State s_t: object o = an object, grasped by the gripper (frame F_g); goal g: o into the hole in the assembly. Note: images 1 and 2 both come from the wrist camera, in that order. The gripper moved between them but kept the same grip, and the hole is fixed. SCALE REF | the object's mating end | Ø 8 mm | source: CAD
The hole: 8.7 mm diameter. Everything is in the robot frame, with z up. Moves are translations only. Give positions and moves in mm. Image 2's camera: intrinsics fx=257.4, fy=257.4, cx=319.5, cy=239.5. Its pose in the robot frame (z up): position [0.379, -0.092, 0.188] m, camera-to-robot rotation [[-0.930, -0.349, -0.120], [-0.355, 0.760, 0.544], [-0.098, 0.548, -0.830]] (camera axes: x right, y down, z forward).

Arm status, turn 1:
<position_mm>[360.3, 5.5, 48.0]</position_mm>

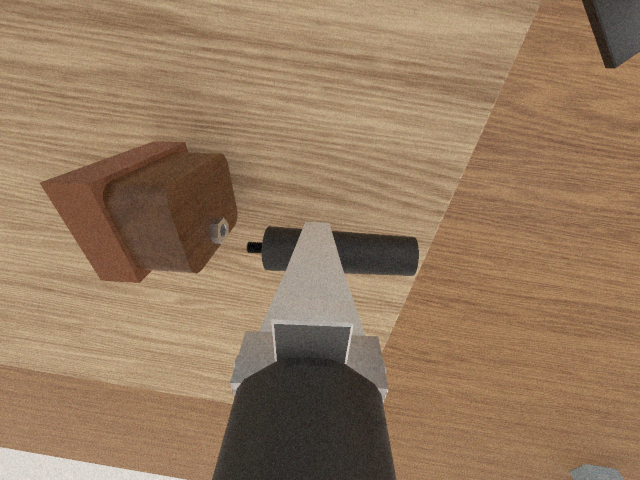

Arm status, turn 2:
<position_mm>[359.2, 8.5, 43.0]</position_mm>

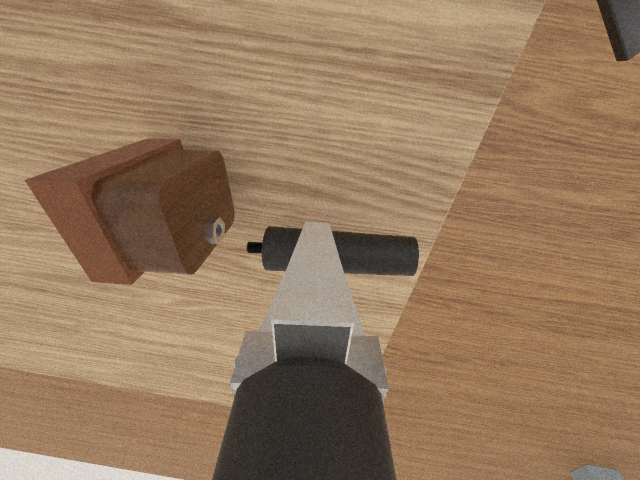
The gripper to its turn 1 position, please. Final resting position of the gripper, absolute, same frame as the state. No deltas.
[360.3, 5.5, 48.0]

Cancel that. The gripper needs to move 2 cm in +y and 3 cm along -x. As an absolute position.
[329.2, 28.5, 43.0]
